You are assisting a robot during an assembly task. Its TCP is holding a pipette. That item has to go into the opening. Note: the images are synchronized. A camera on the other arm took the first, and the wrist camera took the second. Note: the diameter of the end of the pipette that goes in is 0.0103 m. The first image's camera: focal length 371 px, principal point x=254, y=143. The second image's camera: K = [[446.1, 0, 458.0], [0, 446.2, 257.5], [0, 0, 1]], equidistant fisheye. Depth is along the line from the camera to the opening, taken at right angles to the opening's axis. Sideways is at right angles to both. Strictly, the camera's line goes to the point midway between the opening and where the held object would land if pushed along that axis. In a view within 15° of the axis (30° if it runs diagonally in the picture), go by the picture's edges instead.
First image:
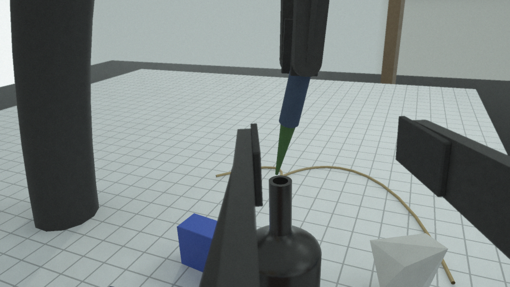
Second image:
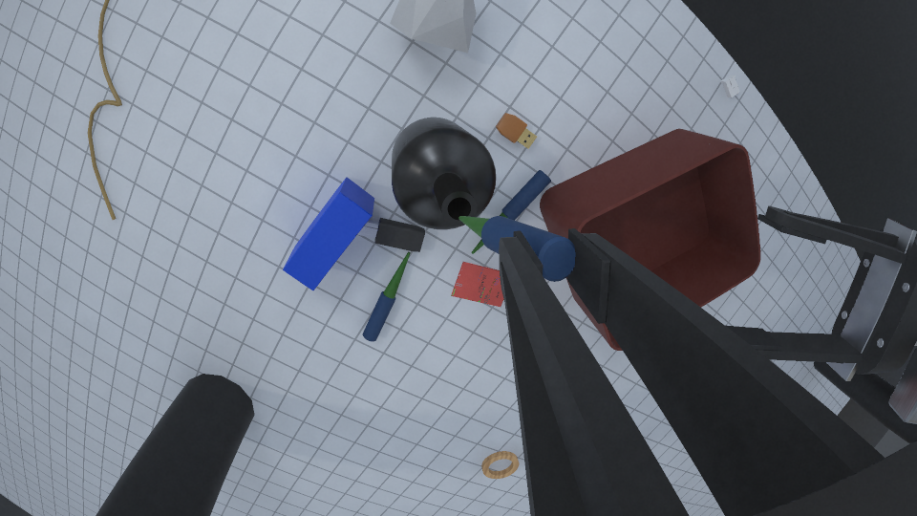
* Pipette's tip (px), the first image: x=276, y=174
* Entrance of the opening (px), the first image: x=280, y=180
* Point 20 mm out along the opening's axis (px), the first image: x=280, y=155
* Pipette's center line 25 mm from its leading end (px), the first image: x=283, y=144
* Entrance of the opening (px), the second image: x=459, y=208
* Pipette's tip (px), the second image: x=461, y=218
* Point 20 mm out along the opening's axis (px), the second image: x=466, y=222
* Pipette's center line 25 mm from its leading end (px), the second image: x=481, y=226
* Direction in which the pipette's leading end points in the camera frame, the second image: [-0.32, -0.22, 0.92]
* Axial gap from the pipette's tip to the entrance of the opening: 5.5 mm
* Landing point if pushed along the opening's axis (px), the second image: x=459, y=214
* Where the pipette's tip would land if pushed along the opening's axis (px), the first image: x=276, y=181

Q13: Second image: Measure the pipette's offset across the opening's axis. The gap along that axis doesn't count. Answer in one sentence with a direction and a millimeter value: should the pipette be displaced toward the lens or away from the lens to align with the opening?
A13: It should be displaced 2.5 mm toward the lens.

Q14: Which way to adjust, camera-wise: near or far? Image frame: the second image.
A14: Near.

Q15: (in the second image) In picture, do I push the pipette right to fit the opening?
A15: Yes

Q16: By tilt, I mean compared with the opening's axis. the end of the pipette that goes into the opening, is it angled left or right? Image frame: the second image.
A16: left

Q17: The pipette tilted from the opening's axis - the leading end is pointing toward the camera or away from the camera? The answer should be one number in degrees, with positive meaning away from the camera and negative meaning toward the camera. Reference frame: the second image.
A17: +4

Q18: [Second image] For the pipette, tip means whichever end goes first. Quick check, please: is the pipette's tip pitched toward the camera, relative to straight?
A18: No

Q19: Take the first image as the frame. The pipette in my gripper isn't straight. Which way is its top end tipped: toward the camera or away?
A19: Toward the camera.

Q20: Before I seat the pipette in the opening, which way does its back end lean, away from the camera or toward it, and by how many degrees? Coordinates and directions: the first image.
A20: Toward the camera, by 8 degrees.
